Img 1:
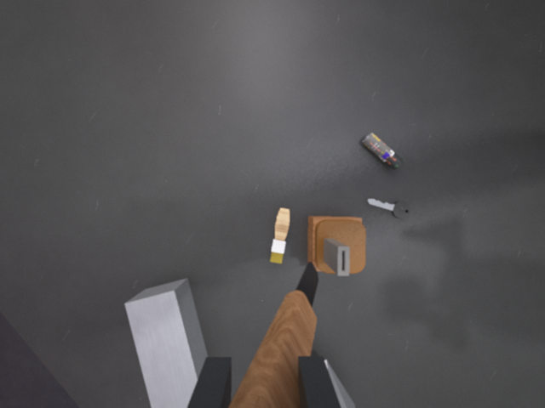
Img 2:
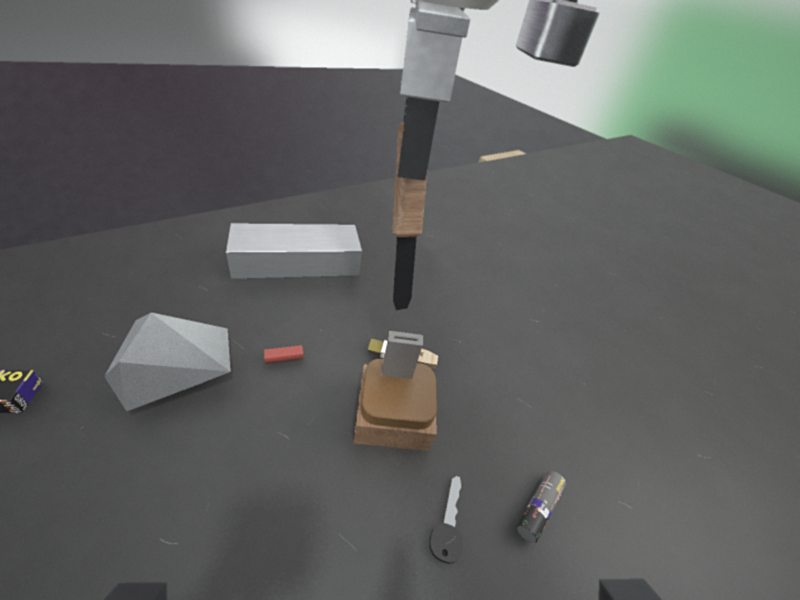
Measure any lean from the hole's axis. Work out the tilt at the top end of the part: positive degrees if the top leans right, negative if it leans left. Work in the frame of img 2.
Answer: -8°
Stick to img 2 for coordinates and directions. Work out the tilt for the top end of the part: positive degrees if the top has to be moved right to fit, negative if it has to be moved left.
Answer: +8°
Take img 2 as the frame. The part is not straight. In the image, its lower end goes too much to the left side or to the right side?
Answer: right
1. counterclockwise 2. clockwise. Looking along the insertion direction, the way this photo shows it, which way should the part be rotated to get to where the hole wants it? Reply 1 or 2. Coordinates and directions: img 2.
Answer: 2
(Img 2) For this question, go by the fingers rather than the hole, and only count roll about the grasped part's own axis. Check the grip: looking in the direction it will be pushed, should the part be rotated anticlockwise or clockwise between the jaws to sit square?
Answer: It should be rotated clockwise between the jaws.
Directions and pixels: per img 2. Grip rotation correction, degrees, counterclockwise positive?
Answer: -30°
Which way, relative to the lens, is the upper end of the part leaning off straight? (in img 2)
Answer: Away from the lens
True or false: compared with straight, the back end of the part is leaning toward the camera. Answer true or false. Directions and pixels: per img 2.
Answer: false
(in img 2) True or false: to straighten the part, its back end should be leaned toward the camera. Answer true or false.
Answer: true
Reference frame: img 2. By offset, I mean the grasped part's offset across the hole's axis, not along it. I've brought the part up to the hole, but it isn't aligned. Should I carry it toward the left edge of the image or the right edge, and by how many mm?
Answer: The right edge, 8 mm
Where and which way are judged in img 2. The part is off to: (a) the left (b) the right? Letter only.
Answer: a
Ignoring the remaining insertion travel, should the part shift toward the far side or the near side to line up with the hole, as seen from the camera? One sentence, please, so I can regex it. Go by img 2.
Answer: It should shift toward the near side.
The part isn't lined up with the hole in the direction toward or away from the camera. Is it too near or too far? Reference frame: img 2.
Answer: Too far
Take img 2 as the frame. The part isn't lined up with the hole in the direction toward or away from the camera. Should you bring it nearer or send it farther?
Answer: Nearer
